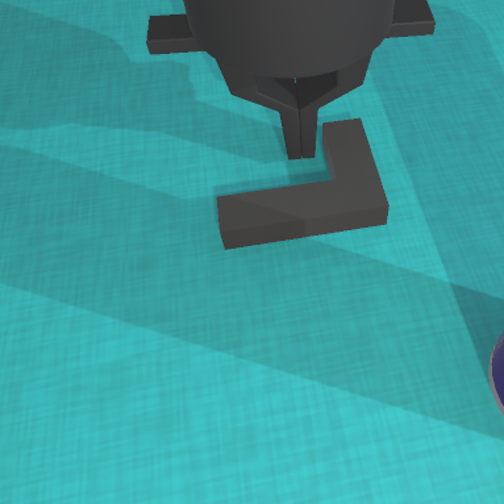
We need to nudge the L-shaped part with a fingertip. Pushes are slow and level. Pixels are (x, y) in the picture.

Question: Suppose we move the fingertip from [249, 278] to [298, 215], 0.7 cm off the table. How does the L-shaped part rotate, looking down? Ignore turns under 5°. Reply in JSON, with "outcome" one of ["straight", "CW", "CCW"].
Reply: {"outcome": "CW"}
